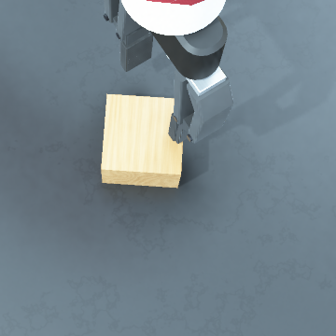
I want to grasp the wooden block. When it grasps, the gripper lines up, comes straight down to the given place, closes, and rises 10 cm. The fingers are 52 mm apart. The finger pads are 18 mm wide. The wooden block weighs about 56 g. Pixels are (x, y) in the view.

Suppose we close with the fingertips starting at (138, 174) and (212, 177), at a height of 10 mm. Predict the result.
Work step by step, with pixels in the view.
Way in: a finger hits the wooden block at (138, 172).
Answer: A finger hits the wooden block on the way in.
